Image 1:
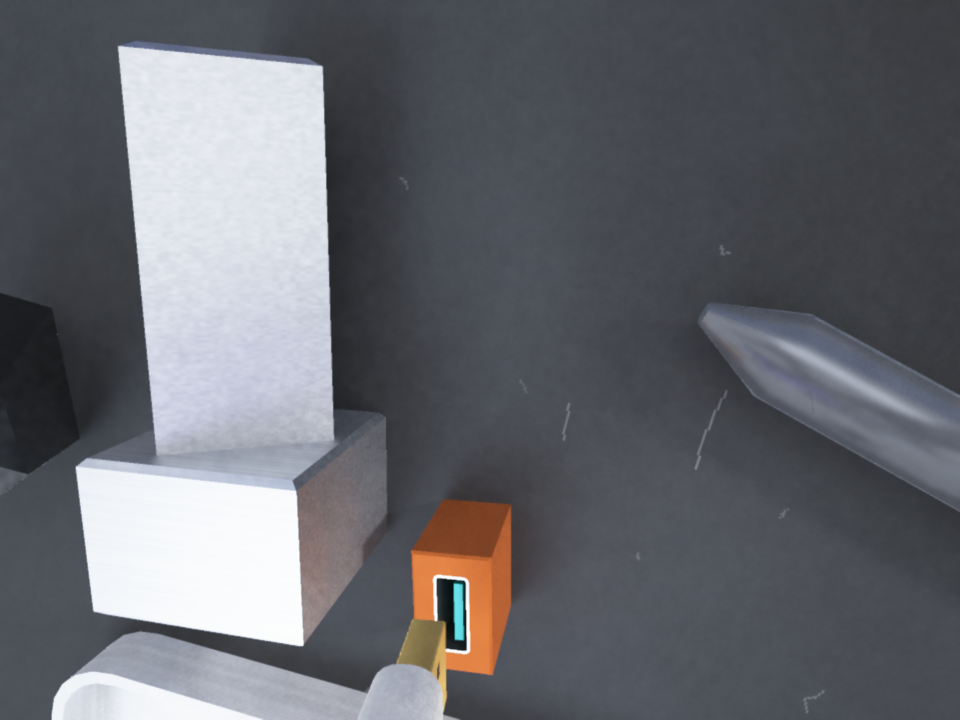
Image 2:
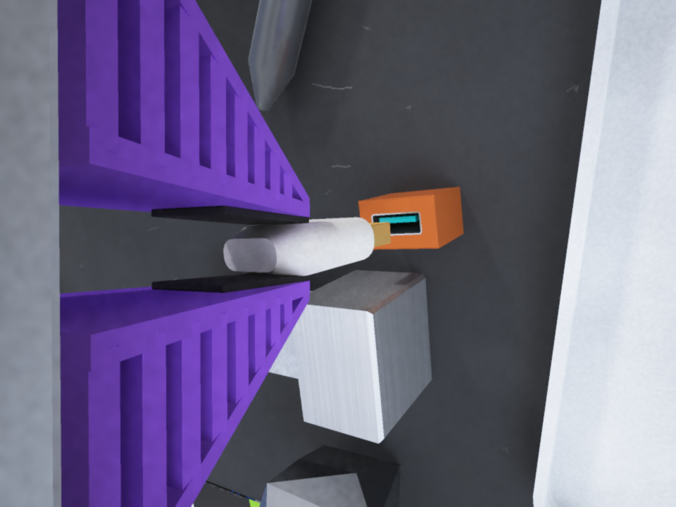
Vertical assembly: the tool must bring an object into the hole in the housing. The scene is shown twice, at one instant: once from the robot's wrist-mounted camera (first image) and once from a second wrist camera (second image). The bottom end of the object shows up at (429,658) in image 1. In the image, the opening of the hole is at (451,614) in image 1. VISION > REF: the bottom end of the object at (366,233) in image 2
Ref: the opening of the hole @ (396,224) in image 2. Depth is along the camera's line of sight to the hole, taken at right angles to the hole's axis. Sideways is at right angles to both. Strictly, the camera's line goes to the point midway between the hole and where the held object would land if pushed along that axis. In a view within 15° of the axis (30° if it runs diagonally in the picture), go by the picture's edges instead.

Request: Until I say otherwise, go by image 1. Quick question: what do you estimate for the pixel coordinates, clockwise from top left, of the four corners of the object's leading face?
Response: (412,617), (445,620), (446,698), (414,696)

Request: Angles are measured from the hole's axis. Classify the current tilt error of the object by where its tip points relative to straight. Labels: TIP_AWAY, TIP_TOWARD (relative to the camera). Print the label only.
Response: TIP_AWAY

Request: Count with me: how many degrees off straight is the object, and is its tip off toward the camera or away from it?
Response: 1.9 degrees, away from the camera.

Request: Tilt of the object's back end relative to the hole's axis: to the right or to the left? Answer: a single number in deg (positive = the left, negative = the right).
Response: -4.6

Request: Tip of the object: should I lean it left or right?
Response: Right.

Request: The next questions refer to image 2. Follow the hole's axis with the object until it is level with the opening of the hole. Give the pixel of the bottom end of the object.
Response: (390,224)

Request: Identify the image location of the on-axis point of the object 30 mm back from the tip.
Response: (274,250)

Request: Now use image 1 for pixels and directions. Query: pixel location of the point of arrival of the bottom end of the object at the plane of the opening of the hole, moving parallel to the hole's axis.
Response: (451,606)

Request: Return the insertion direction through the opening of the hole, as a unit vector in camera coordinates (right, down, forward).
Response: [0.20, -0.20, 0.96]

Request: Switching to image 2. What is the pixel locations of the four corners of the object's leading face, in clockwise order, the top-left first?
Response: (342,223), (390,221), (391,243), (344,243)

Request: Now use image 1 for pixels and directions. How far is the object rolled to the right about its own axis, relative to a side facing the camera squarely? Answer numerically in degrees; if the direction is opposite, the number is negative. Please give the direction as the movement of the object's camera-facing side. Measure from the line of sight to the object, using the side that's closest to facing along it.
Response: -15.1

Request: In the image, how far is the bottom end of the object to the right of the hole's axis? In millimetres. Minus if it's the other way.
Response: -0.5

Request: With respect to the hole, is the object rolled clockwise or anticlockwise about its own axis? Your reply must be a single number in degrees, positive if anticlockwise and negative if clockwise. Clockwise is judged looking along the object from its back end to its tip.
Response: -0.8

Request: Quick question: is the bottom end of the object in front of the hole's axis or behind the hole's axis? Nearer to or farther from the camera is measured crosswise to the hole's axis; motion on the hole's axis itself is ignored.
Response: In front

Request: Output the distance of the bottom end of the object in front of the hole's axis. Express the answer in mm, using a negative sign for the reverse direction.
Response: 1.3

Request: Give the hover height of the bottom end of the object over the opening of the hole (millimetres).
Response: 12.1 mm

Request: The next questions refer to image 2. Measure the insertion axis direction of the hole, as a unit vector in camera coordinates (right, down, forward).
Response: [0.54, -0.22, 0.81]

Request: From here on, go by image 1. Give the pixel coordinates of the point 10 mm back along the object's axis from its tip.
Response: (413,715)

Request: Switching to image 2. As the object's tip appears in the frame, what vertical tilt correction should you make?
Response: Tip tilted up

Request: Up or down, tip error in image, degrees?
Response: Down 4.8°
